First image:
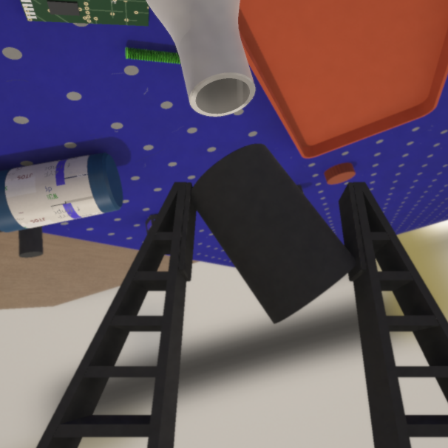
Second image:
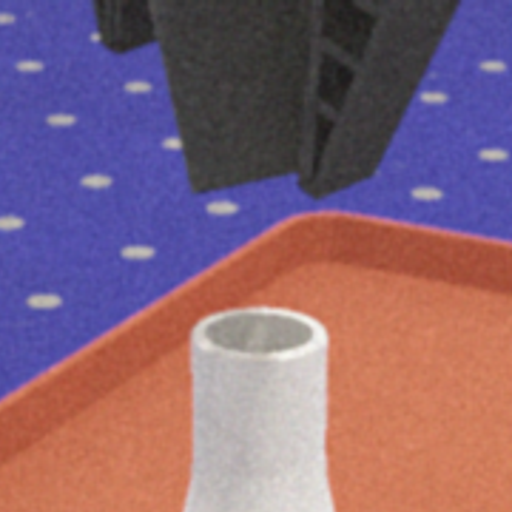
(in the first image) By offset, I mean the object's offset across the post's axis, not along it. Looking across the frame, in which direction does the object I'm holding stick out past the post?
To the left.

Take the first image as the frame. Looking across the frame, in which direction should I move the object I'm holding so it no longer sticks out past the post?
To the right.

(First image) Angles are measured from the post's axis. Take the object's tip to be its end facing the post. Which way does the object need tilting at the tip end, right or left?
Right

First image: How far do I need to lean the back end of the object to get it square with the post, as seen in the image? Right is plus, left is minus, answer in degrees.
-21°

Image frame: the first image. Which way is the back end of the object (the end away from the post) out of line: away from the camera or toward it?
Away from the camera
